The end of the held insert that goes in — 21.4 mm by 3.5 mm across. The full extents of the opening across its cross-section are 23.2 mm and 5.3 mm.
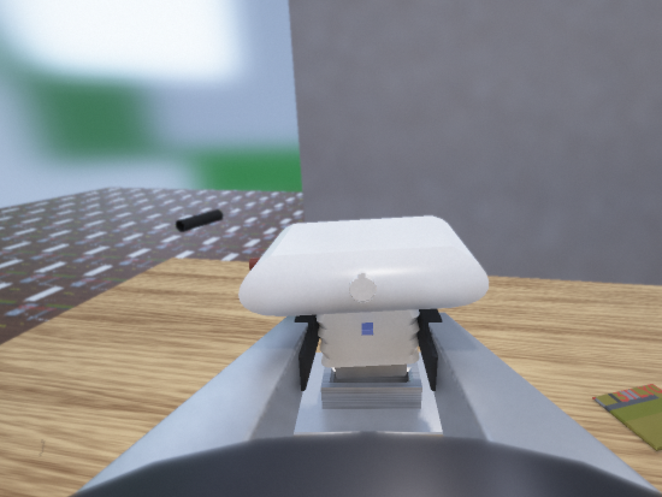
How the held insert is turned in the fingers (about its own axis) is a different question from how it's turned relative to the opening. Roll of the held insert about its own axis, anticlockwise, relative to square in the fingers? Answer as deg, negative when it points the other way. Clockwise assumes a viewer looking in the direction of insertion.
0
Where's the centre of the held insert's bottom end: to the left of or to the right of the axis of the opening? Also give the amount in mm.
0 mm
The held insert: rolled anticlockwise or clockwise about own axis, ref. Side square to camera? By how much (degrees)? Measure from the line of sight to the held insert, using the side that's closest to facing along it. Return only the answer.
clockwise, 2°
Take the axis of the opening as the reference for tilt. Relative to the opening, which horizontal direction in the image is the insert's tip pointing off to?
Right
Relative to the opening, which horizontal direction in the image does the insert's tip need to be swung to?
Left
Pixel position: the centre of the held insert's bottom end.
(371, 373)
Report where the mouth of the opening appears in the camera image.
(371, 374)
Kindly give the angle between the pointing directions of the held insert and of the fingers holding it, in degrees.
85°
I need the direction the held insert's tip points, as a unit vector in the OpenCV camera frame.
[0.06, 0.91, 0.41]
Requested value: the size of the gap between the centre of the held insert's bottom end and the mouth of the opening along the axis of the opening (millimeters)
1 mm
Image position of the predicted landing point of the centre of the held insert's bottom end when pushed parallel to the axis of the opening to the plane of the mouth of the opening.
(371, 375)
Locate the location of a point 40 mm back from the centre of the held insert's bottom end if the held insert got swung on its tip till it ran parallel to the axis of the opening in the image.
(371, 248)
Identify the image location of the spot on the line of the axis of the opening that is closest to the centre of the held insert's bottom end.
(371, 372)
